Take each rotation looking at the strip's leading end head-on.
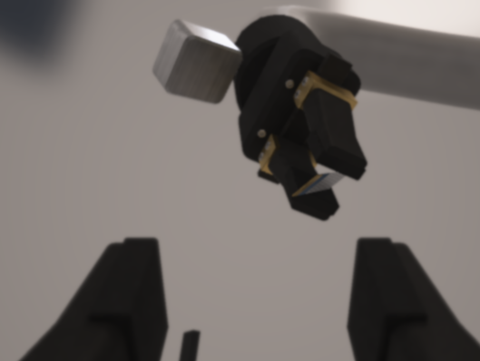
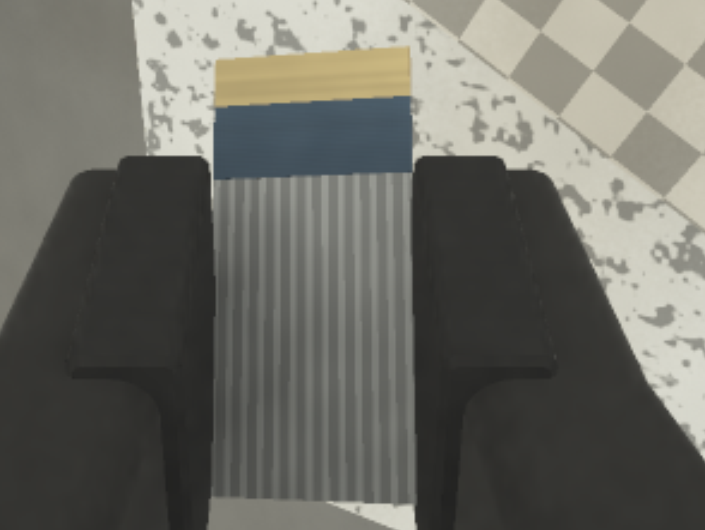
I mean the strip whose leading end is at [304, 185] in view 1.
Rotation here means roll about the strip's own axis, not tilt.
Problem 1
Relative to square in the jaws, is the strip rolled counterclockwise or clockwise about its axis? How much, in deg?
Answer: Clockwise, 17 degrees
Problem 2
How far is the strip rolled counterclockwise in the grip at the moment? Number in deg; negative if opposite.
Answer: -17
